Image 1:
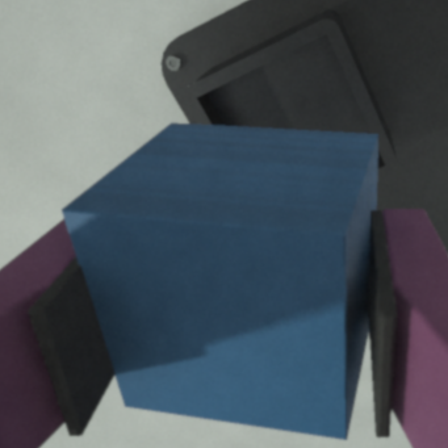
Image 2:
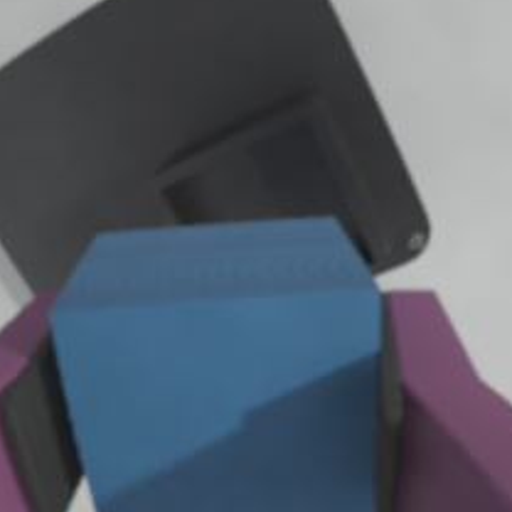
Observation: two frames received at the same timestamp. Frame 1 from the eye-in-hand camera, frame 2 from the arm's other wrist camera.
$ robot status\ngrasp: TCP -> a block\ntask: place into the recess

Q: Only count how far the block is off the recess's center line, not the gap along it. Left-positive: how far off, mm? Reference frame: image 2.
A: 2.2 mm
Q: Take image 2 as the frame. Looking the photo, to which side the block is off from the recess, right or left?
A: Left
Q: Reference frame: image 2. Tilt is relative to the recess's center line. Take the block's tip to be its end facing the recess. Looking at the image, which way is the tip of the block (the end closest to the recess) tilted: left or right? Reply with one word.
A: left
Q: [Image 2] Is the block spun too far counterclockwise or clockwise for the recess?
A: Clockwise
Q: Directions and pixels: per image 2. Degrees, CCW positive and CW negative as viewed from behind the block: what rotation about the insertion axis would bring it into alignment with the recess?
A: 24.5°
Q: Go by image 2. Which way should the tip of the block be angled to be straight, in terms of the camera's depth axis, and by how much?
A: Toward the camera, 7.6°
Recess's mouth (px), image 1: (293, 132)
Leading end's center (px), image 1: (279, 220)
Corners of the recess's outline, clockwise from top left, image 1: (196, 97), (326, 33), (385, 165), (264, 216)
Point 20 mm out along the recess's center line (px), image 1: (285, 159)
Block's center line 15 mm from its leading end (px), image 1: (251, 271)
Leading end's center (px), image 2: (223, 332)
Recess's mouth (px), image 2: (268, 225)
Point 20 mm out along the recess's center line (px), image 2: (258, 262)
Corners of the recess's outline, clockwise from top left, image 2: (159, 189), (306, 118), (375, 262), (236, 320)
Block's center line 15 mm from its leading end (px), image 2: (225, 382)
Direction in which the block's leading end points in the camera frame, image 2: [-0.16, -0.39, 0.91]
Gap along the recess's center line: 48.2 mm
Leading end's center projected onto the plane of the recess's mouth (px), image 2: (259, 221)
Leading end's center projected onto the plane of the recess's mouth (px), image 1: (301, 136)
